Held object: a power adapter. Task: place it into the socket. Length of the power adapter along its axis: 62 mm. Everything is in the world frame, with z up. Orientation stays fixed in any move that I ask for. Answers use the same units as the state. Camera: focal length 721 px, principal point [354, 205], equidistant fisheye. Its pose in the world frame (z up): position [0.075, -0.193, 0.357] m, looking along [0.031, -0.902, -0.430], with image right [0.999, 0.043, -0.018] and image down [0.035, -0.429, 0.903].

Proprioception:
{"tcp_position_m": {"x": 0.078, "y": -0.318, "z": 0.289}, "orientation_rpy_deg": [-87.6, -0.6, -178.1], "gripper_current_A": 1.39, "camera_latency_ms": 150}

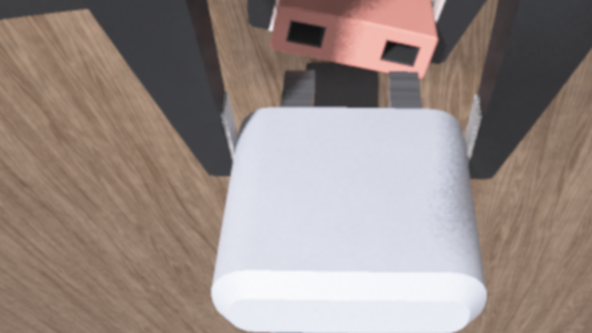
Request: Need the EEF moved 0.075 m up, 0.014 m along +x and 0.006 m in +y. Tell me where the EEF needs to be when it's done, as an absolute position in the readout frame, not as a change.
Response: {"x": 0.092, "y": -0.312, "z": 0.364}
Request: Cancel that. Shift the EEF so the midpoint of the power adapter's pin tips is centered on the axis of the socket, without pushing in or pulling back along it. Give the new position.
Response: {"x": 0.078, "y": -0.318, "z": 0.289}
